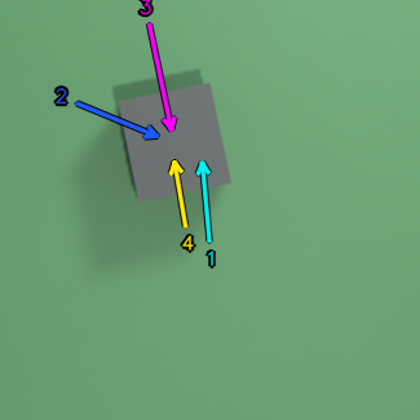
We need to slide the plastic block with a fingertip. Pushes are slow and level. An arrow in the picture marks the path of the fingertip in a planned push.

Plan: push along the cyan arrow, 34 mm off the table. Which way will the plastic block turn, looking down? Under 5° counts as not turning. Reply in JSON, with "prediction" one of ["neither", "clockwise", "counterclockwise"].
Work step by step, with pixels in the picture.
The push goes from (209, 240) to (202, 162).
In the picture, it goes mostly up.
The center of mass is at (173, 143).
The push's line passes right of the center of mass.
Pushing up, right of the center of mass, turns it counterclockwise.
Answer: {"prediction": "counterclockwise"}
